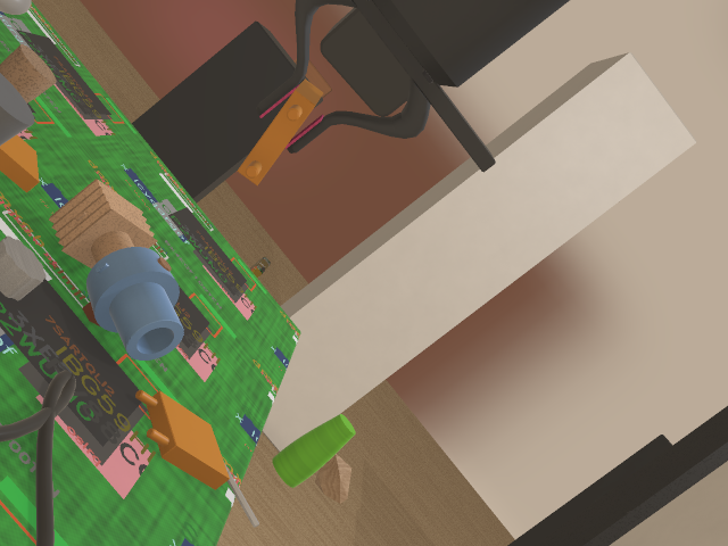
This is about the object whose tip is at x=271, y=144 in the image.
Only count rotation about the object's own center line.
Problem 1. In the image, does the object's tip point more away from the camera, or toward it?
Toward
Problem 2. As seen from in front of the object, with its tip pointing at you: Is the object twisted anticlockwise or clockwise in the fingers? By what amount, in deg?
15° anticlockwise
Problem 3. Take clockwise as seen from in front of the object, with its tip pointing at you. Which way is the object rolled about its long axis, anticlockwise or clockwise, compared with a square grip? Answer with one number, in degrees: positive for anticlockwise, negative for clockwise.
15
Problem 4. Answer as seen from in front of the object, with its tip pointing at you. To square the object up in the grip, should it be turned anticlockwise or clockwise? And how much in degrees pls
15° clockwise
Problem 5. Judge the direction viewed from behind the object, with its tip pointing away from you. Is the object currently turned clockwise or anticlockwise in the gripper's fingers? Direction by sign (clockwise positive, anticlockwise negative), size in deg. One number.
15
